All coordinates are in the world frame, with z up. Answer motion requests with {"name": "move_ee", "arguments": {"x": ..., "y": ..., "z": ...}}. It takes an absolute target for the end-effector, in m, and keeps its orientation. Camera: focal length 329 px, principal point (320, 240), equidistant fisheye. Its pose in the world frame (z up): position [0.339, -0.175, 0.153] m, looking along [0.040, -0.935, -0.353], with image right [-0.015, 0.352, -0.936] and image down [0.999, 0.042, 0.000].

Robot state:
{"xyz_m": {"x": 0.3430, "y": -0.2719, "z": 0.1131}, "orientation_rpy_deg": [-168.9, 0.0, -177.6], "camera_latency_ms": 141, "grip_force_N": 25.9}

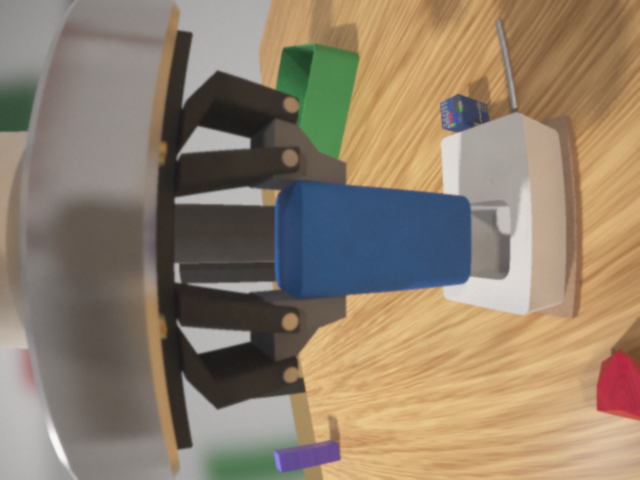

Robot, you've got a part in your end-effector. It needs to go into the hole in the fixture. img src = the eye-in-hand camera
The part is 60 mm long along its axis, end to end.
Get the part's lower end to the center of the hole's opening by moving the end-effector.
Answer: {"name": "move_ee", "arguments": {"x": 0.3430, "y": -0.2719, "z": 0.0898}}
